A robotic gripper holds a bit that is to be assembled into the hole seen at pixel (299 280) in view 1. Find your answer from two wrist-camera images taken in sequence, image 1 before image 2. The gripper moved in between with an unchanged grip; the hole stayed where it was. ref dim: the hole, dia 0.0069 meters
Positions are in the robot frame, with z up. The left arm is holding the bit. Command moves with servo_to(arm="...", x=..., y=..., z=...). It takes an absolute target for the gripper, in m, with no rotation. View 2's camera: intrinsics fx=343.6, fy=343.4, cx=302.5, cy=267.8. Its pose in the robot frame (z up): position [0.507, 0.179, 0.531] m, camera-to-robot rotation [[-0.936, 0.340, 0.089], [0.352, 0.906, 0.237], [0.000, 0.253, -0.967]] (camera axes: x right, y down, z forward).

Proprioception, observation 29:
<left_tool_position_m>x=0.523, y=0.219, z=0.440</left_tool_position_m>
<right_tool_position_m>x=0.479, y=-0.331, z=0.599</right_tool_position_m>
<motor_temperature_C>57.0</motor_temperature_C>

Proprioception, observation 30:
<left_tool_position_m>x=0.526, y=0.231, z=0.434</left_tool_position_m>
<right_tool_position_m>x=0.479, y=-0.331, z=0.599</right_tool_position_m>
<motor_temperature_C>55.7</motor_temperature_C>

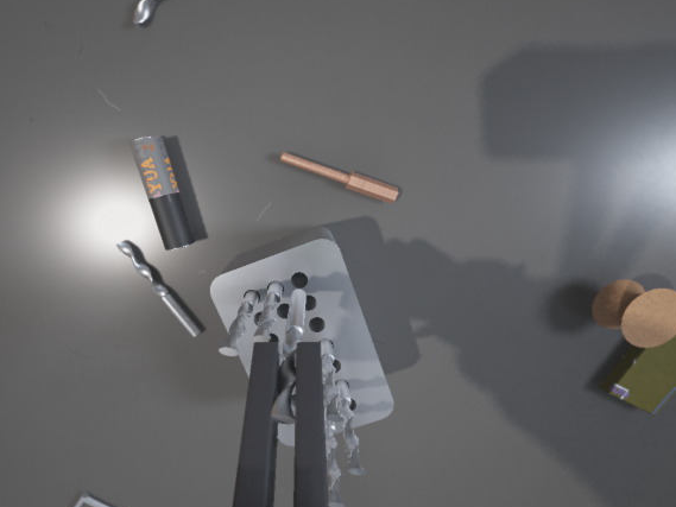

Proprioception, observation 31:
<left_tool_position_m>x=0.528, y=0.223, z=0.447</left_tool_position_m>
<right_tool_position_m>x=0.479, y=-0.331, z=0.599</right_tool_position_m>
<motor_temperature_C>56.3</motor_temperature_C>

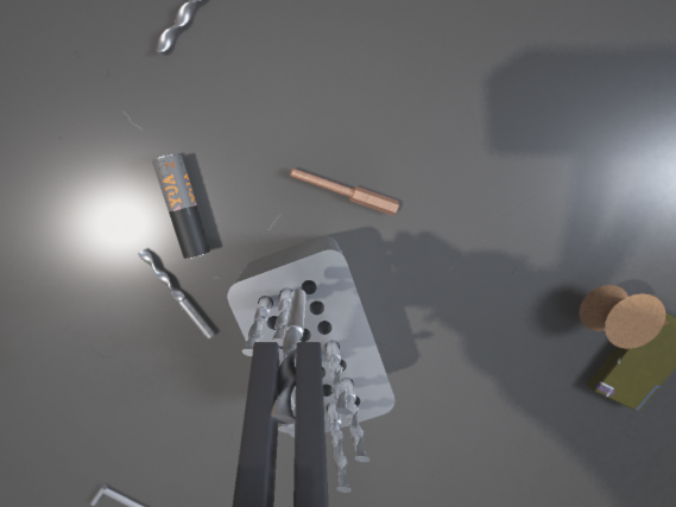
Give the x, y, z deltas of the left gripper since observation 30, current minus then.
x=0.002, y=-0.008, z=0.013

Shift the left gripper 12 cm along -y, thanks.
servo_to(arm="left", x=0.528, y=0.103, z=0.447)
